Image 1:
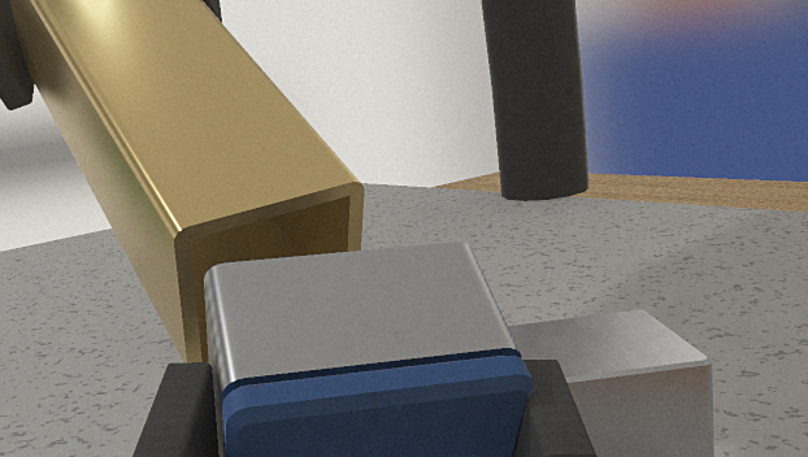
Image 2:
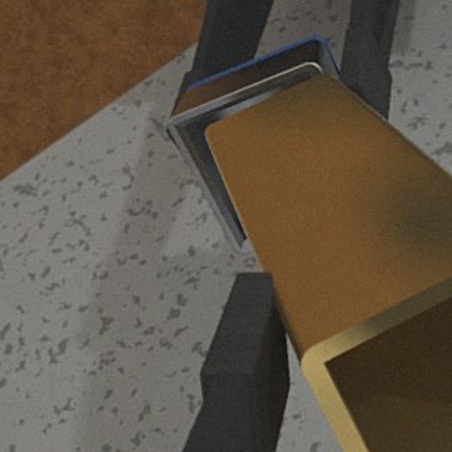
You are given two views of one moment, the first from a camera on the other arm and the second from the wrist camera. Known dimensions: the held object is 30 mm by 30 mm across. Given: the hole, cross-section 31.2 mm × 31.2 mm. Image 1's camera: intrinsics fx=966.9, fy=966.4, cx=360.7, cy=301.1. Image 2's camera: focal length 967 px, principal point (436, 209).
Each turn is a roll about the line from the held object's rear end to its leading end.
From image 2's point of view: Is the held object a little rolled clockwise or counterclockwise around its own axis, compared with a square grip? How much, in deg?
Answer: 21° counterclockwise
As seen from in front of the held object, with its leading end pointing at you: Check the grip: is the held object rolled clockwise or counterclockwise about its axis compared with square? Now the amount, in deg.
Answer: 21° clockwise
